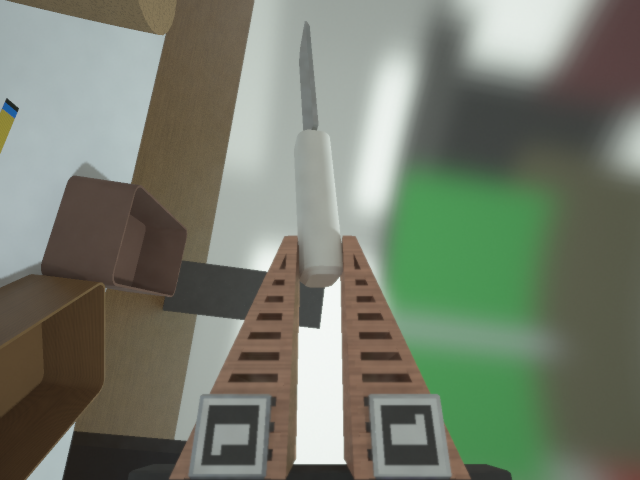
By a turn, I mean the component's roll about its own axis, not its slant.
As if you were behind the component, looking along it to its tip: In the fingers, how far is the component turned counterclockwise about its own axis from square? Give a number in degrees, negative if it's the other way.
-12
